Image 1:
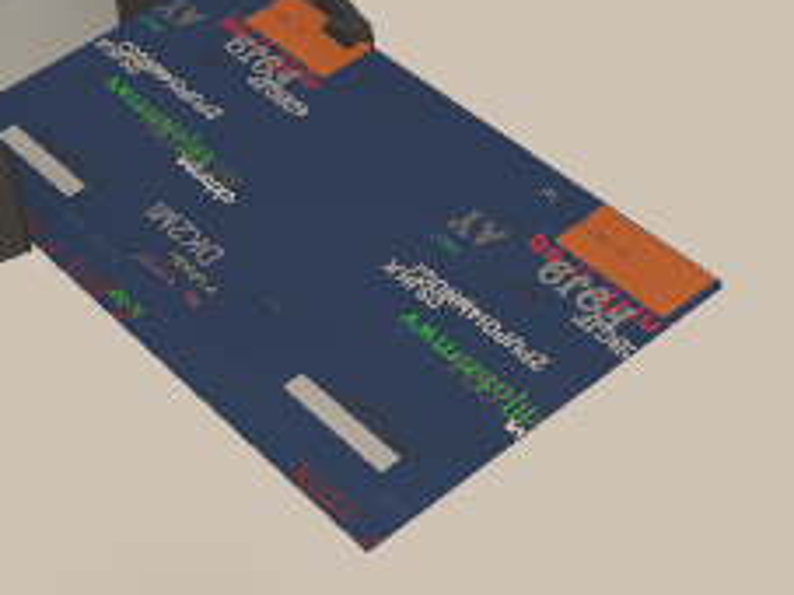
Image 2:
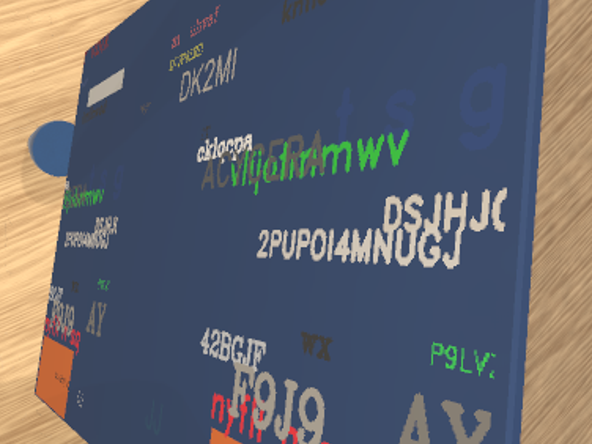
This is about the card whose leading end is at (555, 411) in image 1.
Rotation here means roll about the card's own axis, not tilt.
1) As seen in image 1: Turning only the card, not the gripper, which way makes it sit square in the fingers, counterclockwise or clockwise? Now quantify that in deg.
Clockwise, 10°
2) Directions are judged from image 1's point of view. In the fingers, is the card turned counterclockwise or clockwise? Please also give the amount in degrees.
Counterclockwise, 10°
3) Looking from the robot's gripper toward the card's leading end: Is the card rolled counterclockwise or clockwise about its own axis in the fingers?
Clockwise
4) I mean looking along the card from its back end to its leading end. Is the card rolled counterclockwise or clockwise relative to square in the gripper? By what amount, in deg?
Clockwise, 10°
